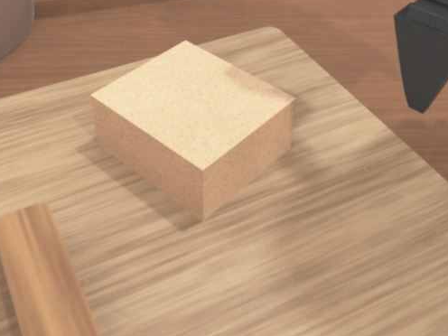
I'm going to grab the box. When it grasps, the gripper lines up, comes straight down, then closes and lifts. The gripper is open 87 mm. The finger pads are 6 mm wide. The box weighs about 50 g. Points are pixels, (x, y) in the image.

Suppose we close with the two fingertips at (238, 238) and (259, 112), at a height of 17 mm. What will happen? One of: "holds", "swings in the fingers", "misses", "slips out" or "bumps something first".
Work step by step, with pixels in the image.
Way in: a finger hits the box at (257, 85).
Answer: bumps something first
